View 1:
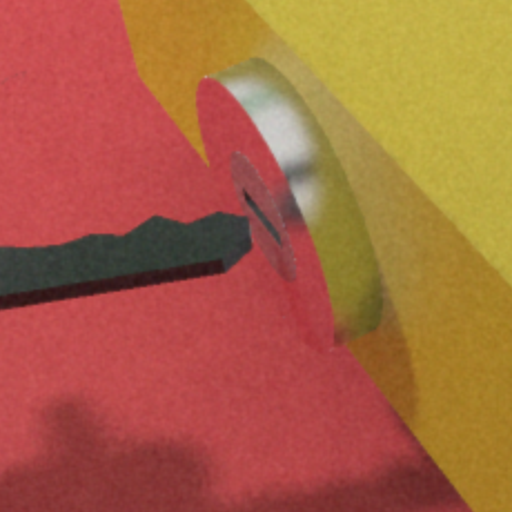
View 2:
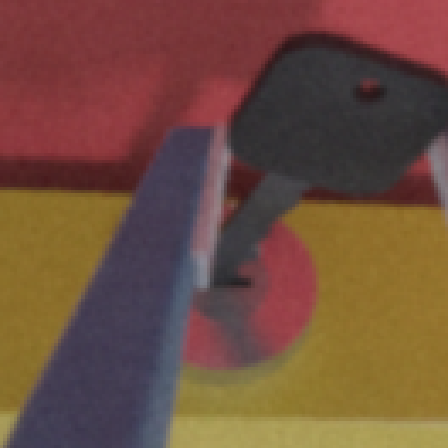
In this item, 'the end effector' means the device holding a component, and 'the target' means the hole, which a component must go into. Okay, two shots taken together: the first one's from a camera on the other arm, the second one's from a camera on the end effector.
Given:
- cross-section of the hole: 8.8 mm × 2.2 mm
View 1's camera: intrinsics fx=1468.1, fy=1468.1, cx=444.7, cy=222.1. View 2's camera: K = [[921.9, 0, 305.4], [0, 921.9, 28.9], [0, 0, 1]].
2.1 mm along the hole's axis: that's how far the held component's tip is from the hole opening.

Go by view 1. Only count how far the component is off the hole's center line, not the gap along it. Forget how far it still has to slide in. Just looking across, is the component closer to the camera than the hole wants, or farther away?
closer
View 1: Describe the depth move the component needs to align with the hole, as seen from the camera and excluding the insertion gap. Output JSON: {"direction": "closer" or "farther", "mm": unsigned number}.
{"direction": "farther", "mm": 1.5}
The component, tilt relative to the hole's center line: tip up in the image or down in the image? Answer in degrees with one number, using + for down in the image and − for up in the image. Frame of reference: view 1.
15
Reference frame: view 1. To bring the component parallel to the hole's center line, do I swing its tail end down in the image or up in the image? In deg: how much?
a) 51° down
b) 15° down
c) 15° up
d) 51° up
b
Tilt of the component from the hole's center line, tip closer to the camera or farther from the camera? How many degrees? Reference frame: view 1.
closer, 15°
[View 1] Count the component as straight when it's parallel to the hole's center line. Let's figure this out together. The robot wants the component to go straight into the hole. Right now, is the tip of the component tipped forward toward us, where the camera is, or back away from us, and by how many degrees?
Forward toward us, 15 degrees.
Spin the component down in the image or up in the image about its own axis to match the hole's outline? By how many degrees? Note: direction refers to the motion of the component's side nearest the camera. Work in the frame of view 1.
0°
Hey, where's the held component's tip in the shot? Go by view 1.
(250, 232)
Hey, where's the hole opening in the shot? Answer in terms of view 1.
(262, 217)
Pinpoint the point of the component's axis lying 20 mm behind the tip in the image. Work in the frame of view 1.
(50, 265)
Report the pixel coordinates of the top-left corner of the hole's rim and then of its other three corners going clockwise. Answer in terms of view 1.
(242, 185), (279, 233), (283, 249), (246, 201)
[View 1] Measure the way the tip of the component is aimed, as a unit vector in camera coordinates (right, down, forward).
[0.98, -0.16, 0.09]
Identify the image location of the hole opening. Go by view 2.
(225, 281)
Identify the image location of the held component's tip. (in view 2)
(215, 276)
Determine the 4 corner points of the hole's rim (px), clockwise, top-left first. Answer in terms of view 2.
(199, 274), (252, 276), (252, 288), (198, 286)
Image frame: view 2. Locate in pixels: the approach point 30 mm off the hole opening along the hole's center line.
(232, 169)
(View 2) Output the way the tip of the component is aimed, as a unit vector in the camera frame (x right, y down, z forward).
[-0.44, 0.64, 0.63]
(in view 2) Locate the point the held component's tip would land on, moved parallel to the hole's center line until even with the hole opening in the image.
(215, 283)
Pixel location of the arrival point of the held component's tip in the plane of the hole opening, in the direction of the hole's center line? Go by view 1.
(269, 223)
